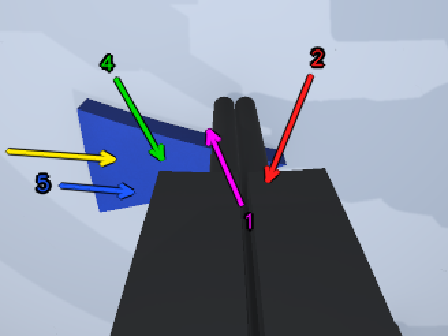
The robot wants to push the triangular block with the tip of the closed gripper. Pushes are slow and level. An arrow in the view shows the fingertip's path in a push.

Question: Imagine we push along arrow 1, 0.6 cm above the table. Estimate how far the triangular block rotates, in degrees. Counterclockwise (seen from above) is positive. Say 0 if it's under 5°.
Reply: 37
